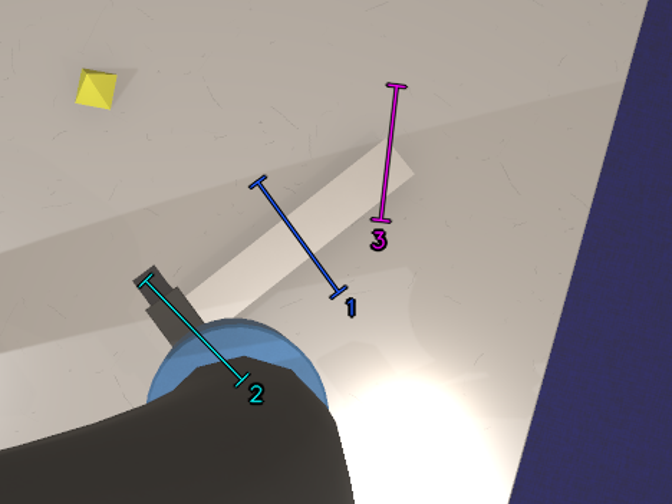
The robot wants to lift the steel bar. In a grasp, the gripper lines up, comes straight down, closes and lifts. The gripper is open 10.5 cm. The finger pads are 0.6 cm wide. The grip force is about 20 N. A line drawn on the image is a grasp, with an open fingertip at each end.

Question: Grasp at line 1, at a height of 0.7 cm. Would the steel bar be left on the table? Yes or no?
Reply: No
